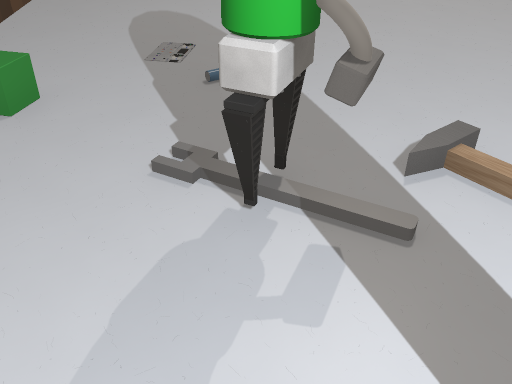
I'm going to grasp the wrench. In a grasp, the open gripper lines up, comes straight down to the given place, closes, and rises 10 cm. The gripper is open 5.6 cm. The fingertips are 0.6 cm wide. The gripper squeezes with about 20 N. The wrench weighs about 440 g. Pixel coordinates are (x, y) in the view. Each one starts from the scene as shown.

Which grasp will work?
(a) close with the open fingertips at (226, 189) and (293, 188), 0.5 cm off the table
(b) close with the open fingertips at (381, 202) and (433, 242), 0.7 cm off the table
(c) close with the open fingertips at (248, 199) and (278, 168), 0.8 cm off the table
(c)

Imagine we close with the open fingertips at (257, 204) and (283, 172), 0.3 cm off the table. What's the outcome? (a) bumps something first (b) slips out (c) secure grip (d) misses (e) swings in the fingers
c

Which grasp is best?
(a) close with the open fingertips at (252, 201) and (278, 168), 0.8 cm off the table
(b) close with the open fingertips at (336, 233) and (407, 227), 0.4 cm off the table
(a)

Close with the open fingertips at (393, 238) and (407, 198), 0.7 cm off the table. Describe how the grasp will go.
It swings in the fingers, since they grip too far from its center of mass.

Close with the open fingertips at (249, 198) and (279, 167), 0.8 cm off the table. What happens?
It's held firmly, and lifts cleanly.
